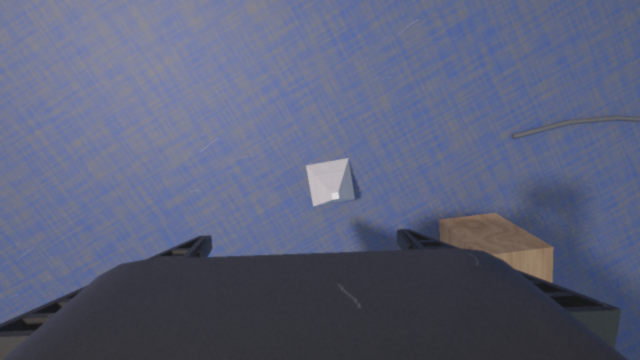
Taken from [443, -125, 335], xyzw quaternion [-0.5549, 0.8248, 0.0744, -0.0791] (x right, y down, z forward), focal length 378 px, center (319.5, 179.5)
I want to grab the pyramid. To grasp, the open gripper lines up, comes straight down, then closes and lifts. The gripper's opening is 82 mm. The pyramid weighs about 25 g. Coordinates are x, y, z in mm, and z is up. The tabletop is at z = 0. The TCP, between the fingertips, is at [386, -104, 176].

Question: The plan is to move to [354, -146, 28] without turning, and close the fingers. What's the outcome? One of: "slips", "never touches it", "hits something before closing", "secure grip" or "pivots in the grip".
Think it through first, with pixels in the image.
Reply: Open fingertips: [316, 190] and [412, 188]
Their height above the table: 28 mm
Way in: clear.
The fingers overlap it by 20 mm from their tips.
Width at the pads: 19 mm
Once gripped, the pads press on it about 20° from head-on.
Weight: about 25 g
Center of mass: [331, 186], 1 mm horizontally from the middle of where it's gripped
The pads can hold that.
Answer: secure grip
